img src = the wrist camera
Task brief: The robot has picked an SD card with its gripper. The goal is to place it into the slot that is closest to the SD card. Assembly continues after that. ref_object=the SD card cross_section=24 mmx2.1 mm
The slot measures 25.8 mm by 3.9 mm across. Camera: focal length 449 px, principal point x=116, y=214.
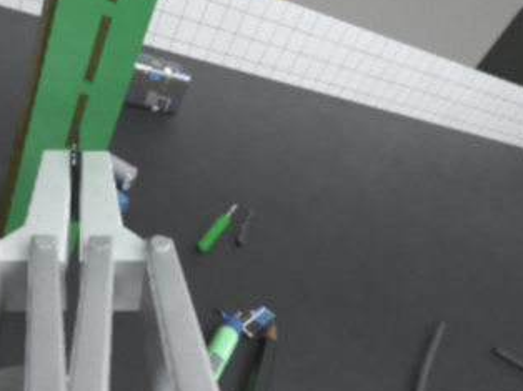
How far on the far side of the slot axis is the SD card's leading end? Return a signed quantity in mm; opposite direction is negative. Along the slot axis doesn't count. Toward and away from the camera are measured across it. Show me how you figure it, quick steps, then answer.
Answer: Leading end at x=77, y=148, slot at x=75, y=123
Gap along the axis ≈ 12.5 mm
Pushed straight in, it lands at x=74, y=134
Its miss has a component of 10.6 px away from the camera
Scale that way ≈ 2.22 px/mm
Offset = 10.6 / 2.22 = 4.8 mm
Final answer: 4.8

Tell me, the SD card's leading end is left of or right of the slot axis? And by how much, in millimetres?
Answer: Left, 1.3 mm

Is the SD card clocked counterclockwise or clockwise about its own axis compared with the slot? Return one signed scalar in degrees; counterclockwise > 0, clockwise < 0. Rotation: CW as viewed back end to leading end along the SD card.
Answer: 15

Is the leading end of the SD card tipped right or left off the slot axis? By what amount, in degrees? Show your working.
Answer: Leading end at x=77, y=148
30 mm back along its center line: x=75, y=191
If it were straight, that would be at x=85, y=190
The difference has a component of 9.1 px left
At about 2.94 px/mm, that's 9.1 / 2.94 = 3.1 mm
Its back end leans asin(3.1 / 30) = 6° that way, so its leading end points right
Final answer: Right, 6°

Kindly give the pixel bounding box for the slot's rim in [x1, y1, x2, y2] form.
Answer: [63, 92, 89, 151]

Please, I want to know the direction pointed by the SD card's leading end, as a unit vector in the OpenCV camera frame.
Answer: [-0.05, -0.60, 0.80]
